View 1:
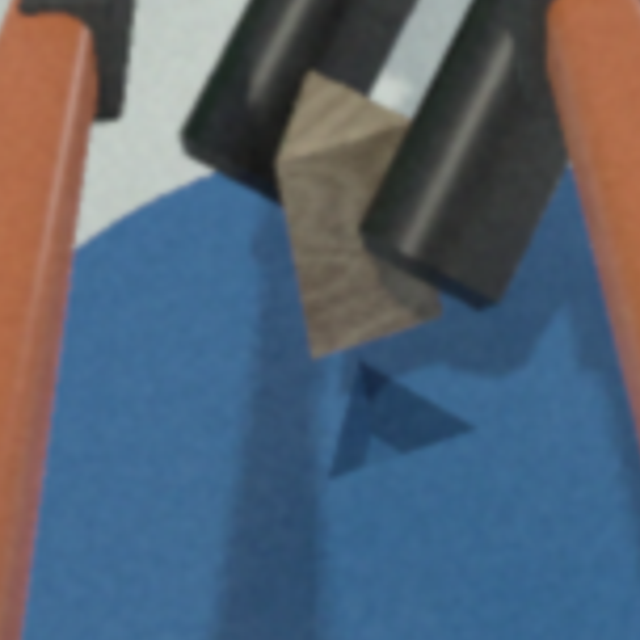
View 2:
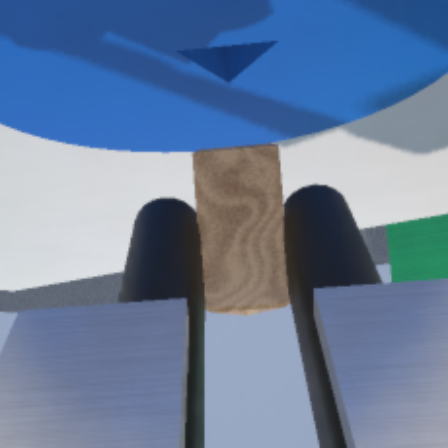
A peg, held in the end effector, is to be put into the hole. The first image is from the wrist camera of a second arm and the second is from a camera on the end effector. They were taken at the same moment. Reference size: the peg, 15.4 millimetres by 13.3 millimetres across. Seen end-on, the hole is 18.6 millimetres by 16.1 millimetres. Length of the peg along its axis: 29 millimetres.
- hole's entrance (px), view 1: (388, 421)
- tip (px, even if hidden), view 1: (365, 316)
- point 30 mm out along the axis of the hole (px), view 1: (357, 229)
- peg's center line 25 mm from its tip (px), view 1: (338, 144)
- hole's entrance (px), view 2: (227, 59)
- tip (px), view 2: (235, 152)
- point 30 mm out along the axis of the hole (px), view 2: (239, 216)
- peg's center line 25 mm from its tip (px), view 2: (245, 287)
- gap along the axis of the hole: 17.7 mm
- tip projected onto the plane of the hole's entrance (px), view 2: (228, 61)
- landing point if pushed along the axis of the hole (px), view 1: (383, 426)
